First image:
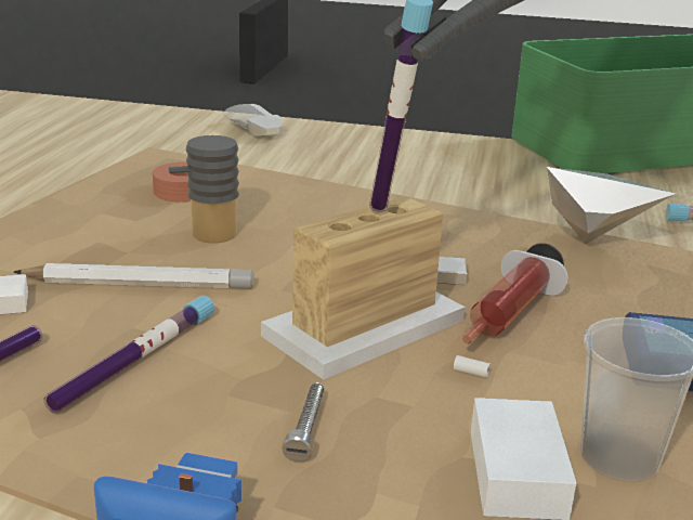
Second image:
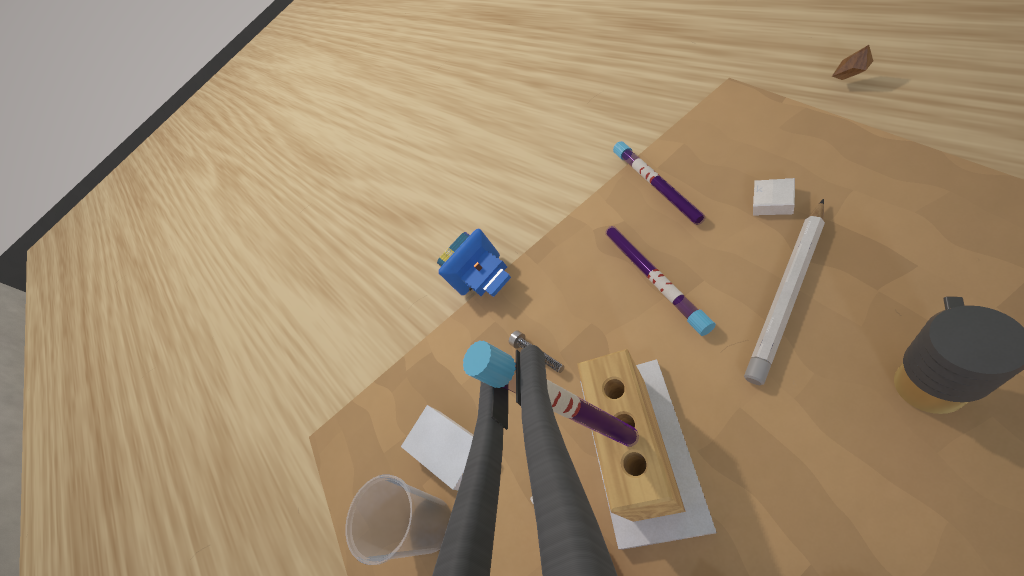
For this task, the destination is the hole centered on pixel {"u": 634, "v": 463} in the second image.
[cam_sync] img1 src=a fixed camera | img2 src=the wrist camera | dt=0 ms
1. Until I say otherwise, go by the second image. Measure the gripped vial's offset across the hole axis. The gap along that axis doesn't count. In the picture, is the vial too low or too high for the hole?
It's too high in the picture.
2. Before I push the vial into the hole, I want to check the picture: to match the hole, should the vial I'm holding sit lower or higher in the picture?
lower
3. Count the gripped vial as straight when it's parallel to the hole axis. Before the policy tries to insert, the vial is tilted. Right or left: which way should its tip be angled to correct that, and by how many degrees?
Left, 14 degrees
